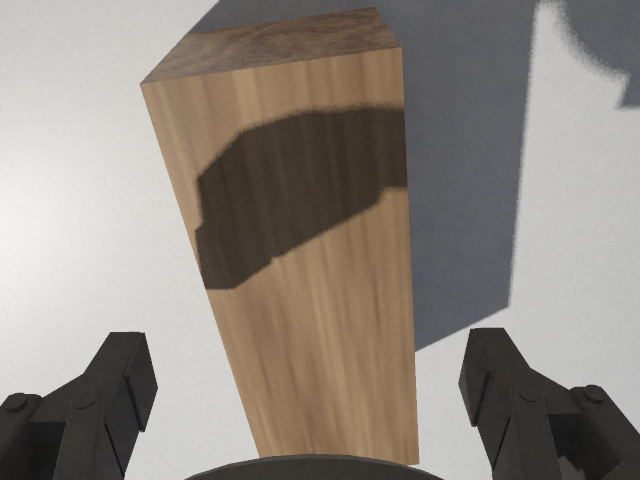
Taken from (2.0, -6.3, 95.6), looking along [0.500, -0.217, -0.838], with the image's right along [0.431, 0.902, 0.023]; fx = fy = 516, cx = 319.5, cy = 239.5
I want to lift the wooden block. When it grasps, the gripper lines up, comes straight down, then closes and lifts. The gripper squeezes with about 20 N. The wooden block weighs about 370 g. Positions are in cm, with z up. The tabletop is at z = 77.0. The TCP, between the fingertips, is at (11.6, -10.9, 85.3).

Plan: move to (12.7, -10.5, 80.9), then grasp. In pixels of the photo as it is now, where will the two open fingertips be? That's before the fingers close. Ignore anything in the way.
(210, 286) and (451, 284)

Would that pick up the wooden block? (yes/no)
yes

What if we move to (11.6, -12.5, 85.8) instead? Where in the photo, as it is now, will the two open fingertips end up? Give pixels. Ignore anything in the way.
(98, 394) and (413, 389)

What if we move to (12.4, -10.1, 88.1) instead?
(170, 458) and (535, 452)

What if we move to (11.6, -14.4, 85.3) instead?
(53, 399) and (350, 394)

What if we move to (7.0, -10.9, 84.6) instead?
(49, 221) and (404, 219)

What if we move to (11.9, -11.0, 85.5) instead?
(154, 373) and (465, 369)

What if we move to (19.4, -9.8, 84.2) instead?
(312, 463) and (547, 459)
